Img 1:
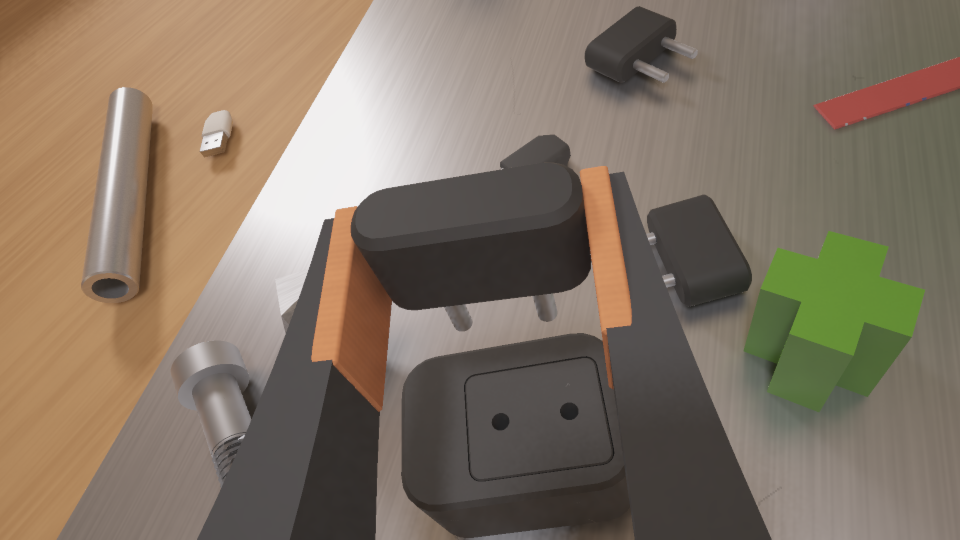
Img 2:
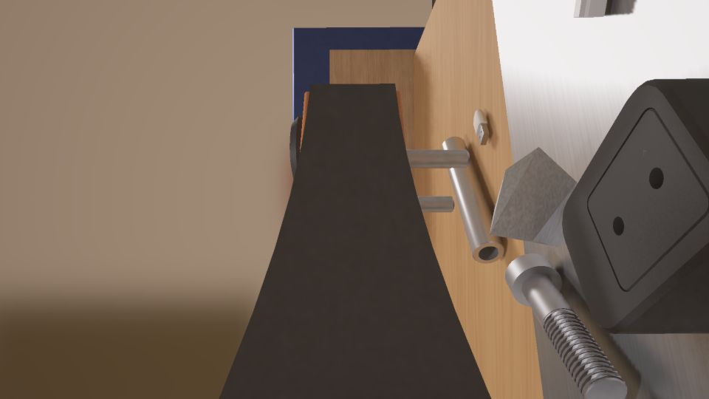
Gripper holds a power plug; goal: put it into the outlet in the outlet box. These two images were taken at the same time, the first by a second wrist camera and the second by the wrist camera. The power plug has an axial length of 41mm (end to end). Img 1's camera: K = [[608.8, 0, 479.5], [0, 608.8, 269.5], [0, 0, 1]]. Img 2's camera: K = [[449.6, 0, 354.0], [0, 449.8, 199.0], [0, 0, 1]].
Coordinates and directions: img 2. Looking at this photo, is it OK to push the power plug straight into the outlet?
No. Turn the power plug 4 deg counterclockwise, as seen from its back end. Move the power plug 5.4 mm toward the bottom of the picture and 3.5 mm to the near side. Then push it straight in.
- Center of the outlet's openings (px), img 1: (534, 416)
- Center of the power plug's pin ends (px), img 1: (505, 319)
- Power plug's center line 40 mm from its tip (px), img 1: (461, 203)
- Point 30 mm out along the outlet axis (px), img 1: (515, 369)
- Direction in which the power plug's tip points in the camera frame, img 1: [0.22, 0.56, 0.80]
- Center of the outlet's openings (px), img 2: (636, 203)
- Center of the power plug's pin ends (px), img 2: (459, 183)
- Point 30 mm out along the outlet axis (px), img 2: (514, 204)
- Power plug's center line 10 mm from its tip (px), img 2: (420, 183)
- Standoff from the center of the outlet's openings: 42.4 mm
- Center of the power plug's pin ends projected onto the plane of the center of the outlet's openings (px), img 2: (627, 182)
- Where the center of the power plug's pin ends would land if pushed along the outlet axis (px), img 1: (534, 394)

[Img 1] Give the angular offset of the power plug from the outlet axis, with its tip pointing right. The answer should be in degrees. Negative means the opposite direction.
0
